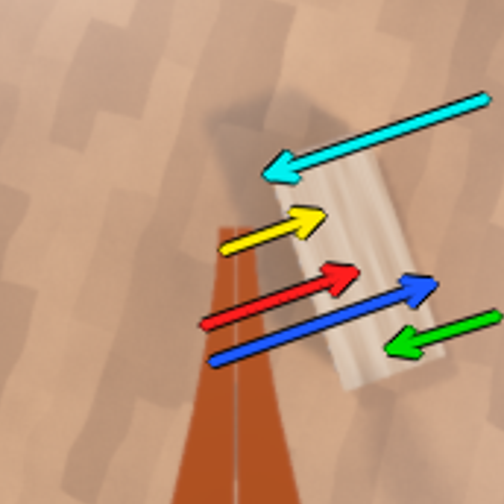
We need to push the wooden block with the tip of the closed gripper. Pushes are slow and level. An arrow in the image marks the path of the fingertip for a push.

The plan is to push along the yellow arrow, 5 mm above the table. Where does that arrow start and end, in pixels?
From [224, 249] to [319, 215]

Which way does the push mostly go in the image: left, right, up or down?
right

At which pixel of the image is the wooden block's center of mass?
[350, 253]

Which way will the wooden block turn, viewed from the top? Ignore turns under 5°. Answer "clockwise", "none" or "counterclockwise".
clockwise
